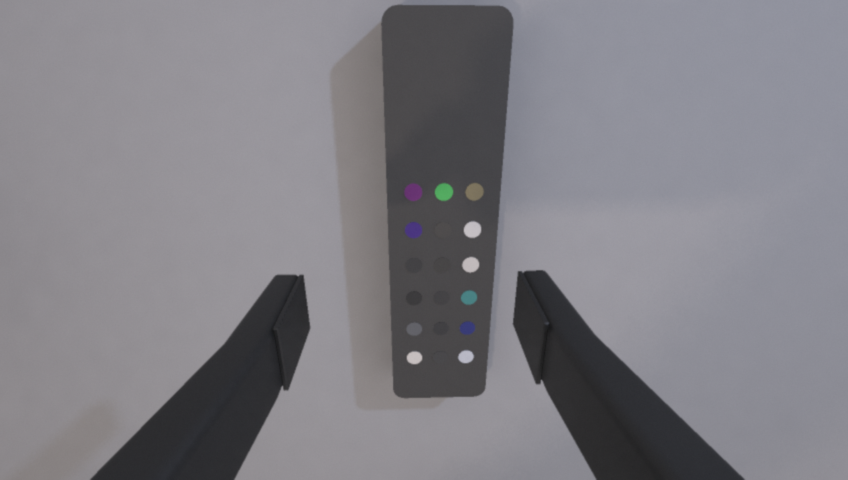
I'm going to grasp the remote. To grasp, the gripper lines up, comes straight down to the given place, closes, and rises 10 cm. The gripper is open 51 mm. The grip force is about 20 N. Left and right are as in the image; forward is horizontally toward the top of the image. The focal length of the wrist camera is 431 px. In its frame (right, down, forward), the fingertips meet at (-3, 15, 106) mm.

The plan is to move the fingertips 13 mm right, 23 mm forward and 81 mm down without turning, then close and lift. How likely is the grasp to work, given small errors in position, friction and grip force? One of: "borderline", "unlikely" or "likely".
likely

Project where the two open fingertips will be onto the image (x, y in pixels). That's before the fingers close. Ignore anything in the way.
(377, 143) and (505, 142)

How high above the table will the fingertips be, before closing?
7 mm

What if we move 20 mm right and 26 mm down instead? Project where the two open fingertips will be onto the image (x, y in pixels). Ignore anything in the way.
(392, 255) and (560, 252)

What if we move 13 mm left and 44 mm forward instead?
(220, 118) and (471, 117)
